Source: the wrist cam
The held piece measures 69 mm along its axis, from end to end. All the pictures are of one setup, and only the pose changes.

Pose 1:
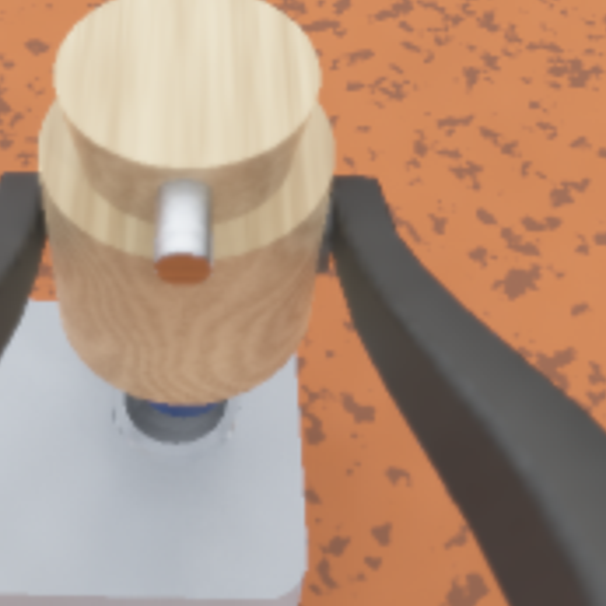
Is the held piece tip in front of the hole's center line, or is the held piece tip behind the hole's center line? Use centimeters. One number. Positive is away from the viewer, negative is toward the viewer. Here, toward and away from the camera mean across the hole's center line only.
0.1
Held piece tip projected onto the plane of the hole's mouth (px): [183, 392]

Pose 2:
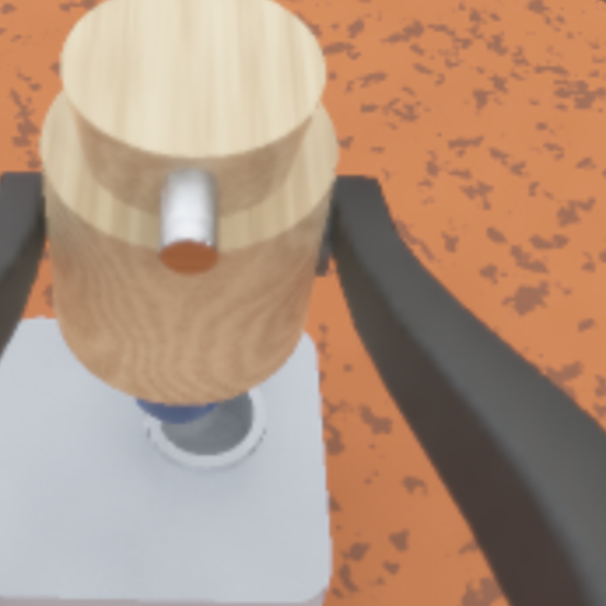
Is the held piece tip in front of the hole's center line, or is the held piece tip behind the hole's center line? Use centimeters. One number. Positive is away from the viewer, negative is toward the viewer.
-0.4
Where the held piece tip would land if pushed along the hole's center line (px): [176, 432]

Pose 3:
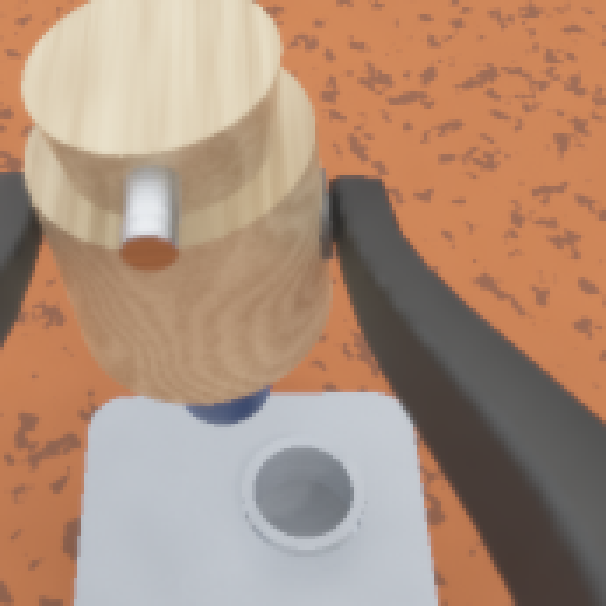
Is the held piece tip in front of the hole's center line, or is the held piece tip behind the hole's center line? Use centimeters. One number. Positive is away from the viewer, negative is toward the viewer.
0.7
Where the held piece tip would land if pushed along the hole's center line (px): [230, 456]

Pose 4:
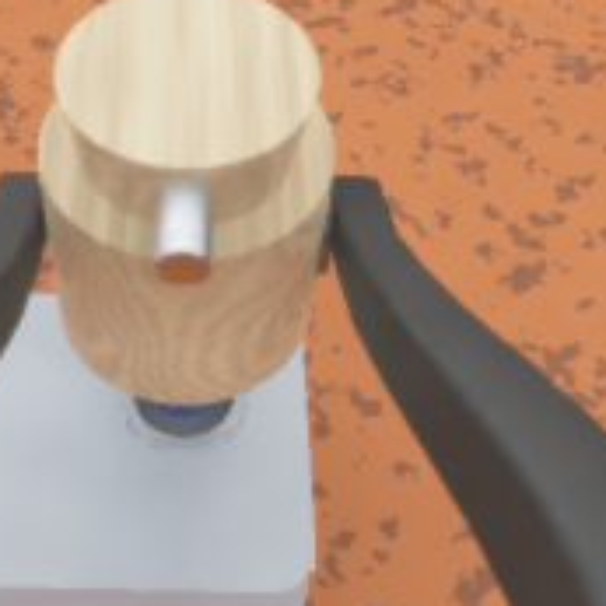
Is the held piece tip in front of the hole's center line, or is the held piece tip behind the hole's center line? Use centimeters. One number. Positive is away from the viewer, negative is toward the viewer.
0.0
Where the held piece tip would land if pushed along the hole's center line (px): [183, 391]

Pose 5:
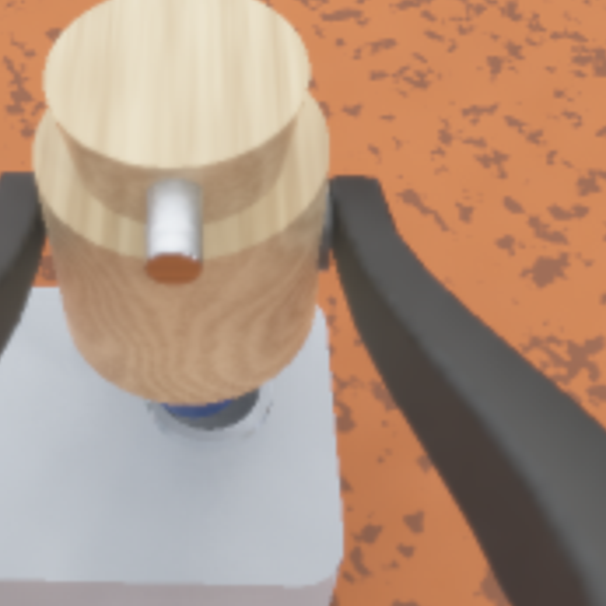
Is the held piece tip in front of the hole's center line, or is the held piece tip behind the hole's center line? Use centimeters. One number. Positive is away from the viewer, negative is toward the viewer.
0.0
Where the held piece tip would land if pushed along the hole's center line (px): [194, 384]

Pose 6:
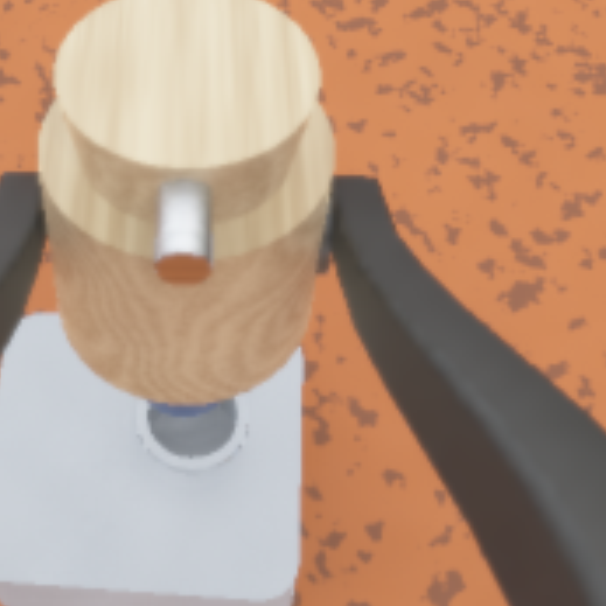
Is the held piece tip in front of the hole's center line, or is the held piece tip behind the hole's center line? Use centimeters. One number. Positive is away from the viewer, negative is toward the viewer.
-0.6
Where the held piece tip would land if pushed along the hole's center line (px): [189, 445]

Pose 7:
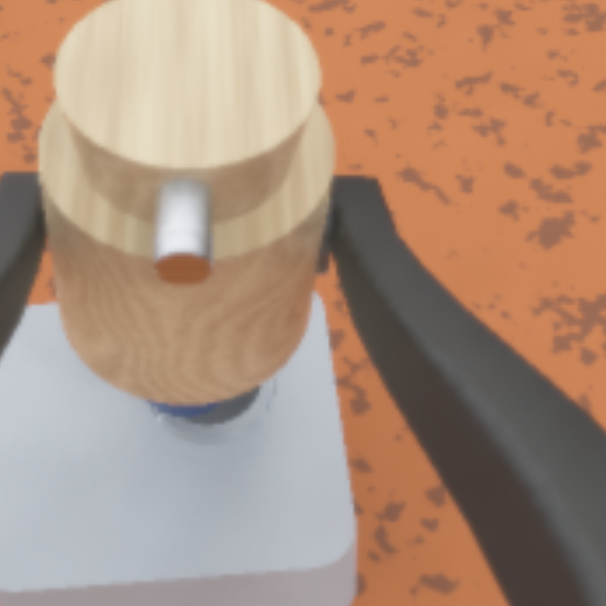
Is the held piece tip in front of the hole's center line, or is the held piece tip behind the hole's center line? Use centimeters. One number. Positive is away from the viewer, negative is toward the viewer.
-0.1
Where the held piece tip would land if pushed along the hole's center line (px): [186, 391]

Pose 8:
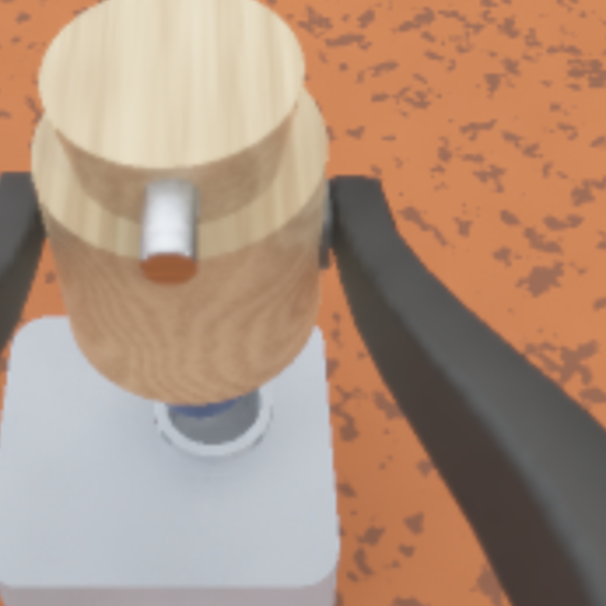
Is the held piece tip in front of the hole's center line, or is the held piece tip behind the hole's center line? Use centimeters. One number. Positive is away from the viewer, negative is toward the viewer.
-0.6
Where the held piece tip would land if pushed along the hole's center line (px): [206, 431]
